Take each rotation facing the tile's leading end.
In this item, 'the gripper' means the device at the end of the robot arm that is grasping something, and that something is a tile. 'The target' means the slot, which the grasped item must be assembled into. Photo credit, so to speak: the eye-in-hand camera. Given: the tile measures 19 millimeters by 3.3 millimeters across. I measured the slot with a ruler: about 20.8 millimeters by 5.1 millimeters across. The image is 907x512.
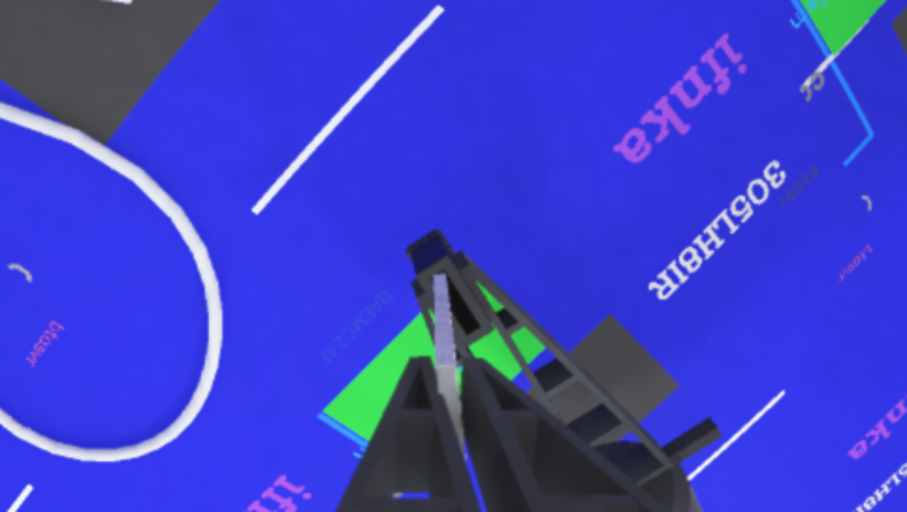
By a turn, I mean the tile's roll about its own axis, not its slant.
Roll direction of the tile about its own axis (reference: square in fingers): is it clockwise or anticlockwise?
clockwise
